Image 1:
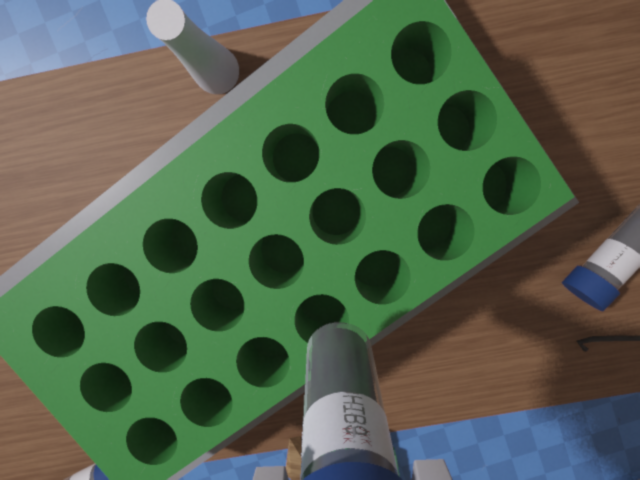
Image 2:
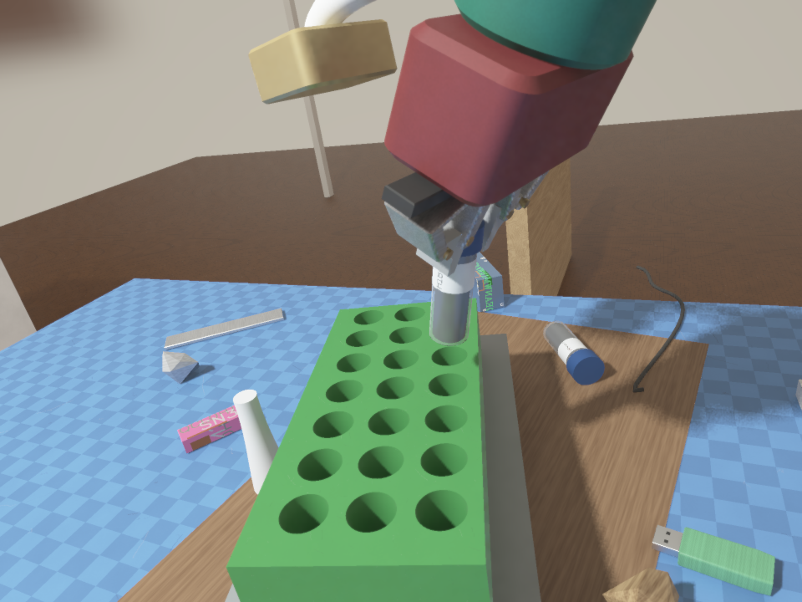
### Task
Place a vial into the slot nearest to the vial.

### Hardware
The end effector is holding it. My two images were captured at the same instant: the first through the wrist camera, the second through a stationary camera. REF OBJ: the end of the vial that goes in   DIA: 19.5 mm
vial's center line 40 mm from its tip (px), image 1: (347, 460)
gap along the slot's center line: 26 mm
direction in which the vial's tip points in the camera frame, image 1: [0.00, -0.34, 0.94]
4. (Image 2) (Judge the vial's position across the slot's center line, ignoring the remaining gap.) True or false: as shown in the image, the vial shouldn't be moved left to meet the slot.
False
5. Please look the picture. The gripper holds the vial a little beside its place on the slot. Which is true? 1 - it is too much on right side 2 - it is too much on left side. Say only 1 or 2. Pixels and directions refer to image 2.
1
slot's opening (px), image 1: (321, 320)
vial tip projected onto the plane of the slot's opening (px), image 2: (454, 378)
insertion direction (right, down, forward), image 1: [0.02, -0.14, 0.99]
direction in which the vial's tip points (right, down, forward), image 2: [-0.02, 0.84, 0.54]
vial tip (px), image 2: (448, 335)
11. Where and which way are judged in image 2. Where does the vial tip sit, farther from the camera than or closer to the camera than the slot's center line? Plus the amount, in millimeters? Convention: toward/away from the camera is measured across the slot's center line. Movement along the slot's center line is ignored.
farther, 5 mm
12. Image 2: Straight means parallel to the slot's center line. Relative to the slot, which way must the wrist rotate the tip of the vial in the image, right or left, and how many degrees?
Right, 10 degrees
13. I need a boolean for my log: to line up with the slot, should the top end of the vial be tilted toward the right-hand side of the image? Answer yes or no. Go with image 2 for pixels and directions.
no
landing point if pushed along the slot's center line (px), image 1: (337, 319)
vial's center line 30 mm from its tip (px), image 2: (452, 283)
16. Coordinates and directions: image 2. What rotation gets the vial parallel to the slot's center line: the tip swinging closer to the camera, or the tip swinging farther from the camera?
closer
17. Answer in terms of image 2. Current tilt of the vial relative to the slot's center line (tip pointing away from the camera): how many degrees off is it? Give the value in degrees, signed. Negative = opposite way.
7
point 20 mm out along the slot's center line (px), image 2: (443, 351)
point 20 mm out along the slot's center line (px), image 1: (320, 341)
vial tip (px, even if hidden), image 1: (339, 348)
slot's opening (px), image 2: (447, 384)
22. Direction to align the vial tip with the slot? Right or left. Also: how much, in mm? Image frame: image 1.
left, 6 mm
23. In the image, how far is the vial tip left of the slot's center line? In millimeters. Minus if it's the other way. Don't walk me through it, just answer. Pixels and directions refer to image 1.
-6
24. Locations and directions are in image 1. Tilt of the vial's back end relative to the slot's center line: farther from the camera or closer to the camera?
farther
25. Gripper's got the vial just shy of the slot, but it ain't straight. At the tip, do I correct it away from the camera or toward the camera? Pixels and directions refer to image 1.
Away
